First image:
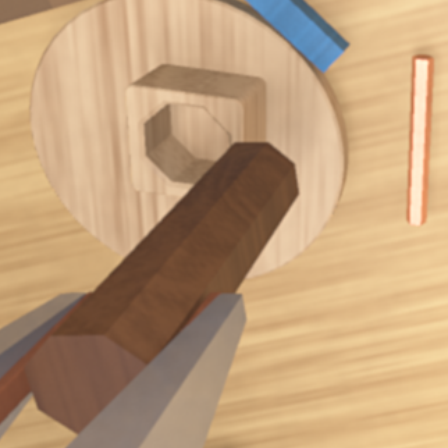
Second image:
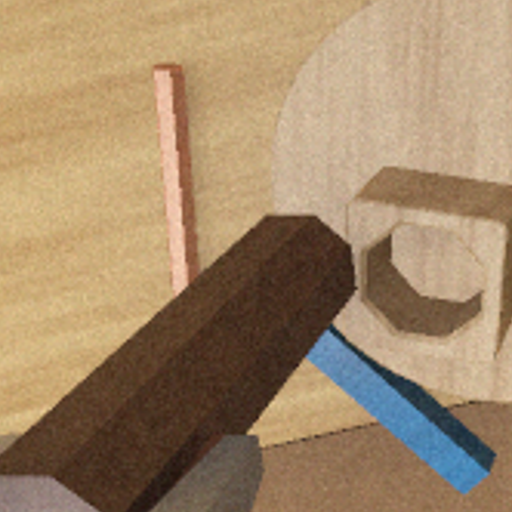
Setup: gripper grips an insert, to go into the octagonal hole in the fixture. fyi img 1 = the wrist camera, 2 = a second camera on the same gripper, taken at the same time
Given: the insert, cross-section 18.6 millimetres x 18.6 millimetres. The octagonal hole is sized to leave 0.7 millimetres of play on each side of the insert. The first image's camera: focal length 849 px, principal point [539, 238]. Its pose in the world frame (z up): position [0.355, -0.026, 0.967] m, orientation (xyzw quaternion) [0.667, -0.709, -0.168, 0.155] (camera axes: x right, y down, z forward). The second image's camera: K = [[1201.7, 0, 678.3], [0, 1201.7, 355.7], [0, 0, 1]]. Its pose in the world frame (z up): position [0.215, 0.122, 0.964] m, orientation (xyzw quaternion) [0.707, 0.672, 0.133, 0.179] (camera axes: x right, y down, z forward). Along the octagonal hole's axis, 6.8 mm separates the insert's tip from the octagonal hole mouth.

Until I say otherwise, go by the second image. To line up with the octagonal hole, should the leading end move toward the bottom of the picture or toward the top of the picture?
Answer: down

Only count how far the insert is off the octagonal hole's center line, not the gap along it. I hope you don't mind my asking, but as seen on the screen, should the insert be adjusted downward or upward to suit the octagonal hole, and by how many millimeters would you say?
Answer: Downward, 5.5 mm

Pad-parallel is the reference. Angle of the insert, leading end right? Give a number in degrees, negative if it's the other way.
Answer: 1
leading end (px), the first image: [257, 179]
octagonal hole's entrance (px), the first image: [185, 147]
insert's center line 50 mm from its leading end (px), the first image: [175, 284]
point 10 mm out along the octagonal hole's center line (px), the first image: [169, 162]
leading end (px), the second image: [299, 267]
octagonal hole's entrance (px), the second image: [422, 284]
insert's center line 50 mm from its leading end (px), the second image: [167, 410]
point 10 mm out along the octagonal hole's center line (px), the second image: [408, 307]
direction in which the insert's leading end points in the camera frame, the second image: [0.05, -0.43, 0.90]
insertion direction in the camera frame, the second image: [0.05, -0.43, 0.90]
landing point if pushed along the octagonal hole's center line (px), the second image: [312, 252]
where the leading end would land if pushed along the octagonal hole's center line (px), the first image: [266, 168]

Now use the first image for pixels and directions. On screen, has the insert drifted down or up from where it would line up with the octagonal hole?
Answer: Down
